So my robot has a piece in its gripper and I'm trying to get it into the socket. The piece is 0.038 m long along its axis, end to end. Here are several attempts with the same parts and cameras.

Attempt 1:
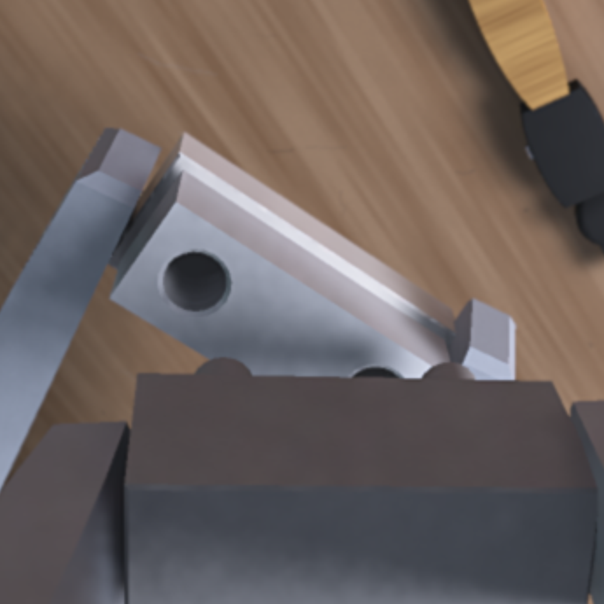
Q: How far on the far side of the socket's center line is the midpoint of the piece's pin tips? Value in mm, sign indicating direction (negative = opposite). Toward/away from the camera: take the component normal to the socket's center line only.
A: 2.8
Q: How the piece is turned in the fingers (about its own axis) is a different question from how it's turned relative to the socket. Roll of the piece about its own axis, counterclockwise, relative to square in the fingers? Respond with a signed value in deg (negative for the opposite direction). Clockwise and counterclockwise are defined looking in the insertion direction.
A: -6
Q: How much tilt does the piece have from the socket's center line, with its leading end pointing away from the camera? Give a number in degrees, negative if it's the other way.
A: -2
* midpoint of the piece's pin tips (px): [336, 386]
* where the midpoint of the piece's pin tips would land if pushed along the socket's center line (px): [333, 360]

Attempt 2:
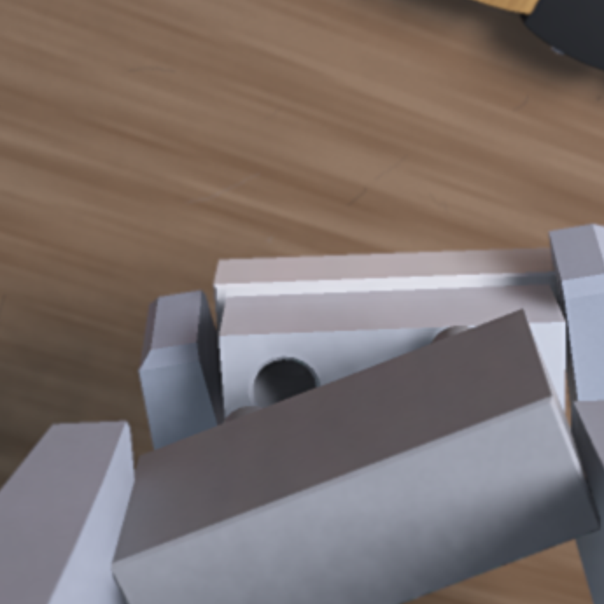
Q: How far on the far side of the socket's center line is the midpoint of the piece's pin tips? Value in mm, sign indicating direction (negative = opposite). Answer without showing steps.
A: -0.3
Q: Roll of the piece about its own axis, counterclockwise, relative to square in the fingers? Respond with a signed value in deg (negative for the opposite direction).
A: 20
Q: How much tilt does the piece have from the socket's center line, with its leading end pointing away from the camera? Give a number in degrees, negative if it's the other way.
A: 0
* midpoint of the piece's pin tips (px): [355, 392]
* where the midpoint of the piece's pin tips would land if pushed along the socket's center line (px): [354, 386]

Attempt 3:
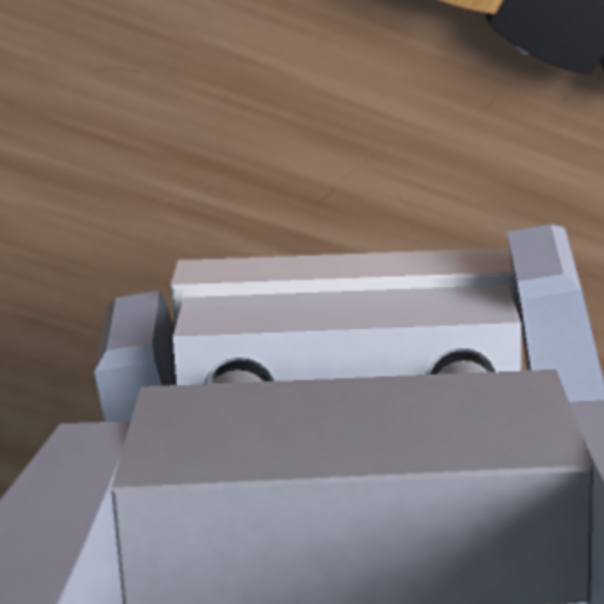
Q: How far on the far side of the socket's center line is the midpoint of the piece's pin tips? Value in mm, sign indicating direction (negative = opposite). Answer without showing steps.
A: 0.0
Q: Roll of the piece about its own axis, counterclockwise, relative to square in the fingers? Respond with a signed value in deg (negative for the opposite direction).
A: 0
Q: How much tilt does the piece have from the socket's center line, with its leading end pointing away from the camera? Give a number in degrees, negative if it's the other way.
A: 0
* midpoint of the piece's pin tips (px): [351, 392]
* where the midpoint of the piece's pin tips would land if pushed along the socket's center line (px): [351, 386]
